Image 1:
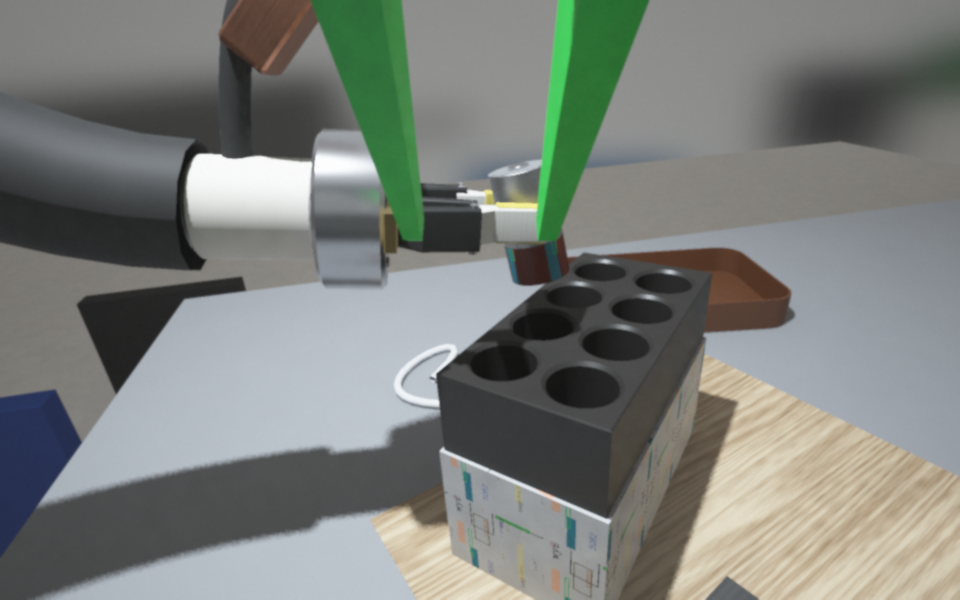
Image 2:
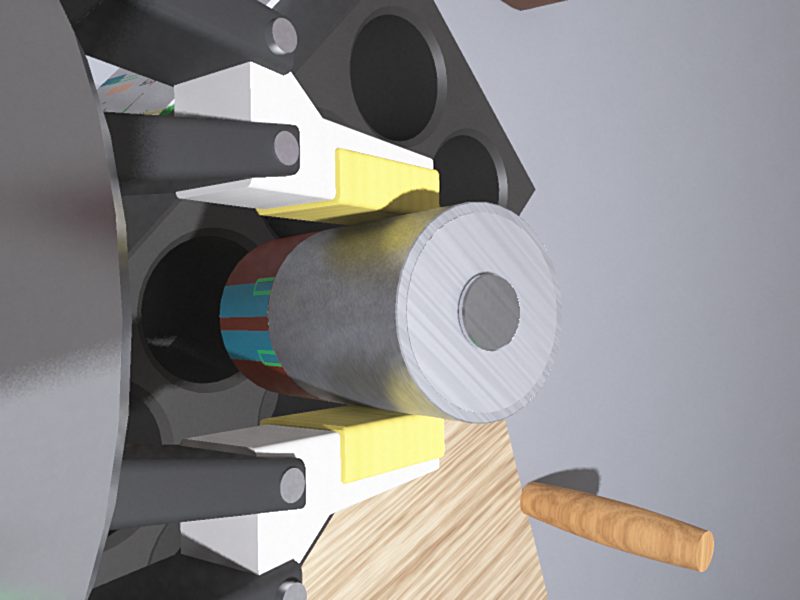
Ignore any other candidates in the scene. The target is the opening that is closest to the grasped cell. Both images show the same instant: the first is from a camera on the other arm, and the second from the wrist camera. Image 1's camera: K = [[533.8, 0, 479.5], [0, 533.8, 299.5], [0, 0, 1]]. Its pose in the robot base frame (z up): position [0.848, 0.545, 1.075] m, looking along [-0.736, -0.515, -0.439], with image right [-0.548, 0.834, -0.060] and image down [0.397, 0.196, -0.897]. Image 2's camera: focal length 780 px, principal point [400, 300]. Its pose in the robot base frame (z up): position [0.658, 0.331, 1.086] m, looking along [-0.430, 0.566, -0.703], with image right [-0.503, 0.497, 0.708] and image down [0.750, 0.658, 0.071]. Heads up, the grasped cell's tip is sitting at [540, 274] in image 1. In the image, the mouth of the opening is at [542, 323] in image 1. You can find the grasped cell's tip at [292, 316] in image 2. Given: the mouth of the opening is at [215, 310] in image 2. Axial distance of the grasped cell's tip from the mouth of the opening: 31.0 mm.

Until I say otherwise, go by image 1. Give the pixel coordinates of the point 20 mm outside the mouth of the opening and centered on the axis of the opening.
[542, 292]

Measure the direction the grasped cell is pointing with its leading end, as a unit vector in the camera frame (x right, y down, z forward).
[0.23, 0.90, 0.36]

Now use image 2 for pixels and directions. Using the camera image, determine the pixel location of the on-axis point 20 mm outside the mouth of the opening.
[263, 317]

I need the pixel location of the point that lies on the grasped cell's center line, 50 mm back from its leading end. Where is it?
[440, 313]

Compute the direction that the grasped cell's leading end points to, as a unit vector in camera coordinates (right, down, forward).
[-0.58, 0.03, 0.81]

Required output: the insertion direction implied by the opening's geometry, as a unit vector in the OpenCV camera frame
[-0.71, -0.07, 0.70]

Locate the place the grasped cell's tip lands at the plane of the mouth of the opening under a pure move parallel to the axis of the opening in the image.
[213, 305]

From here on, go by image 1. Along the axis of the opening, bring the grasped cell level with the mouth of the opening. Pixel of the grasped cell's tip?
[541, 322]

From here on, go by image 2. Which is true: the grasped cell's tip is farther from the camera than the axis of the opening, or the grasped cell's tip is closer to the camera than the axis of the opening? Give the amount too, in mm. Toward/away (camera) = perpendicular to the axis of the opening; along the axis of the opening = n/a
Closer, 0.6 mm

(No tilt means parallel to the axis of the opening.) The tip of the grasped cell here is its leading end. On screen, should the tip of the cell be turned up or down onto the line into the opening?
up

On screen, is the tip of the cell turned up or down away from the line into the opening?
down

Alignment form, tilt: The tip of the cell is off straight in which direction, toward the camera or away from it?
The tip is off straight by 10° away from the camera.

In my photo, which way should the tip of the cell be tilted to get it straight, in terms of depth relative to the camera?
Toward the camera

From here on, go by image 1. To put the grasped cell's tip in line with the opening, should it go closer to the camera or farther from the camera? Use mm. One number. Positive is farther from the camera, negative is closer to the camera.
-1.2
